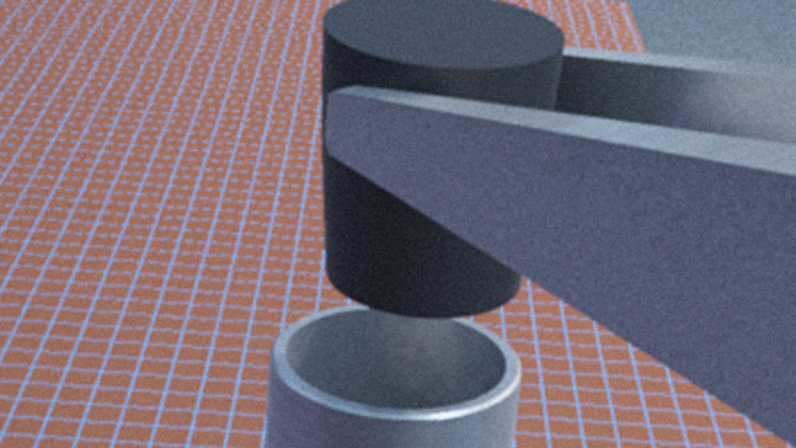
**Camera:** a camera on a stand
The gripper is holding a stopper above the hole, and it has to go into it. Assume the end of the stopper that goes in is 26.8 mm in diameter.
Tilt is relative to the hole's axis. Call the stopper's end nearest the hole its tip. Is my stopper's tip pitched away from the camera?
Yes.
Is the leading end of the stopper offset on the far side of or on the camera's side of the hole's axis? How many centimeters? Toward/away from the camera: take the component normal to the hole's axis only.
camera's side, 0.04 cm
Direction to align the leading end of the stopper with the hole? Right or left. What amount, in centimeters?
left, 0.25 cm
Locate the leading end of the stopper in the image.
[423, 273]
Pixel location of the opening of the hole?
[396, 356]
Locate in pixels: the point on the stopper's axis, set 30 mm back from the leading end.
[442, 42]
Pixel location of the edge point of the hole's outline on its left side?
[285, 347]
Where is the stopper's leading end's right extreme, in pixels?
[520, 281]
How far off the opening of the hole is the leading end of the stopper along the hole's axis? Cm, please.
1.17 cm
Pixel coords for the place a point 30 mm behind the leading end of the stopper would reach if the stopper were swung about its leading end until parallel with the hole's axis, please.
[443, 40]
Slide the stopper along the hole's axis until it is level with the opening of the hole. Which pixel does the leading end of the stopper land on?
[416, 359]
